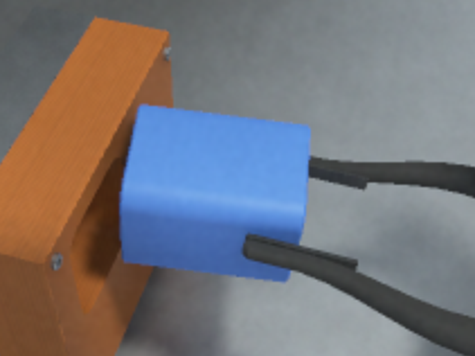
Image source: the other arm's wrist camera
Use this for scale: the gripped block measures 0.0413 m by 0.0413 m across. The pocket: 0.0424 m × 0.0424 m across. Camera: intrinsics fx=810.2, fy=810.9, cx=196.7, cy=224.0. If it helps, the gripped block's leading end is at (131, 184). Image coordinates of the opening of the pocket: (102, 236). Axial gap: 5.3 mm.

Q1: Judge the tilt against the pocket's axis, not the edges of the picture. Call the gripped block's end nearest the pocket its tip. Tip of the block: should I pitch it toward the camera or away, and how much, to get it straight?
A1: Away, 11°
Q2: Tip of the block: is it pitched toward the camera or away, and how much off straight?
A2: Toward, 11°
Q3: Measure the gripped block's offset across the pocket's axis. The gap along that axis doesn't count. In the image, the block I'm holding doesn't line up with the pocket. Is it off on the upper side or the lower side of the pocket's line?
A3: upper
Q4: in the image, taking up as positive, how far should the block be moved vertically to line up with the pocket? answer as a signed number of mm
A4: -19.0 mm
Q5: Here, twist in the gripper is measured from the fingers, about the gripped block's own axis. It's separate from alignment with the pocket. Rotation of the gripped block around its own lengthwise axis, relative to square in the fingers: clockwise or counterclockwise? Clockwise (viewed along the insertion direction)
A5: counterclockwise
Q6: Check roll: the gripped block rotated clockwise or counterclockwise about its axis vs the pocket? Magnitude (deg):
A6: counterclockwise, 4°
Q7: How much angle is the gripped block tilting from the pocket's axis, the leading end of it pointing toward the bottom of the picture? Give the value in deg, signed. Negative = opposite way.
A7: +7
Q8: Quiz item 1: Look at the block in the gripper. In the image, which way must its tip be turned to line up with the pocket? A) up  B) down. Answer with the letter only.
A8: A
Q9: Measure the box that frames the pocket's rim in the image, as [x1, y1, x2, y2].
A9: [67, 147, 130, 323]
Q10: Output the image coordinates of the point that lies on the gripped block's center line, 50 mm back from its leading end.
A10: (282, 203)
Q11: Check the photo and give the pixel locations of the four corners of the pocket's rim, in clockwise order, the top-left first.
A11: (119, 147), (130, 228), (84, 323), (67, 246)
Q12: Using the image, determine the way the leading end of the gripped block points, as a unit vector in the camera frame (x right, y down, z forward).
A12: [-0.99, -0.13, 0.02]
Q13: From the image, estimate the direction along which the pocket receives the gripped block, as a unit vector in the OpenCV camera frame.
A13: [-0.95, -0.23, 0.20]
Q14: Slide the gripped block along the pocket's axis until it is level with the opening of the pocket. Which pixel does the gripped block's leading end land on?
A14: (115, 180)
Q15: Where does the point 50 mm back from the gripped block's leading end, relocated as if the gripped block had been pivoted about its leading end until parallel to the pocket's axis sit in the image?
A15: (279, 219)
